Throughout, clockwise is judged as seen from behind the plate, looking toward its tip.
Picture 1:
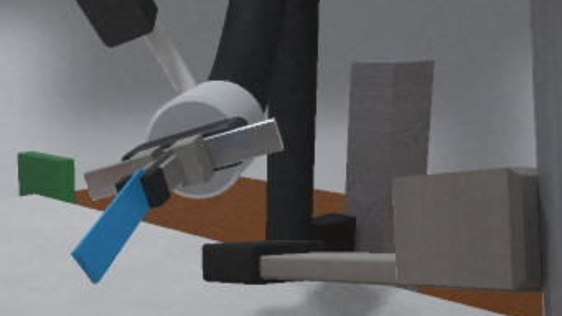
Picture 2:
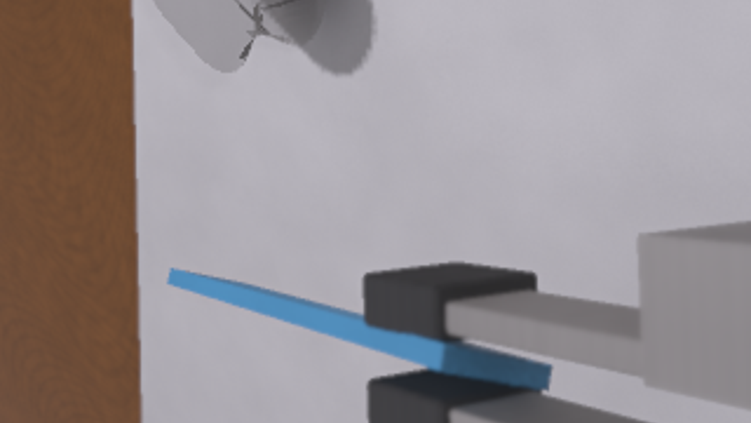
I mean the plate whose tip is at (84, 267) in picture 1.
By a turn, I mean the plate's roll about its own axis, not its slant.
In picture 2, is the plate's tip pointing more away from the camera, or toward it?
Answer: away

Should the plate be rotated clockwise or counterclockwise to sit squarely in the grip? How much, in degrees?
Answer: counterclockwise, 16°

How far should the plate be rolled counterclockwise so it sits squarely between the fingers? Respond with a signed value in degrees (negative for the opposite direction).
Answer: 16

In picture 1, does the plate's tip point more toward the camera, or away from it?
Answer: toward
